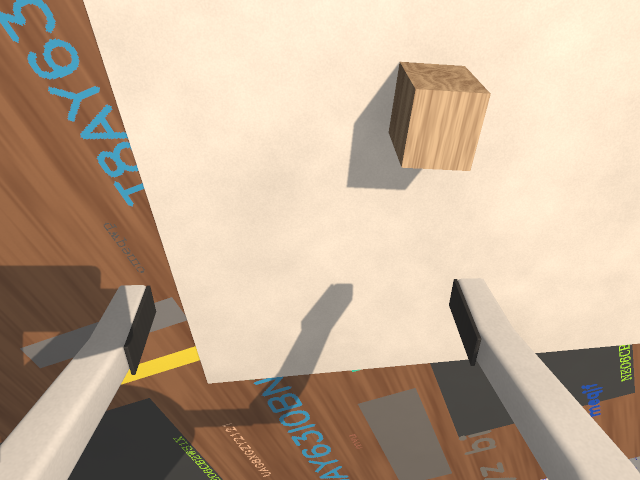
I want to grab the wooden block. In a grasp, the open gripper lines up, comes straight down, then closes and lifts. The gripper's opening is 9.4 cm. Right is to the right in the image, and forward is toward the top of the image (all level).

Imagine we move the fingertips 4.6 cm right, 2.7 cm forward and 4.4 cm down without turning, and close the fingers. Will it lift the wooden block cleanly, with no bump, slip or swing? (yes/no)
yes

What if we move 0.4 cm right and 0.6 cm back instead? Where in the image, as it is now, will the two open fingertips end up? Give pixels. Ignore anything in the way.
(168, 312) and (459, 305)

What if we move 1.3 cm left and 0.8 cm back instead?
(116, 318) and (407, 312)

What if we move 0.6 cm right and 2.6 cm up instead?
(152, 359) and (493, 350)
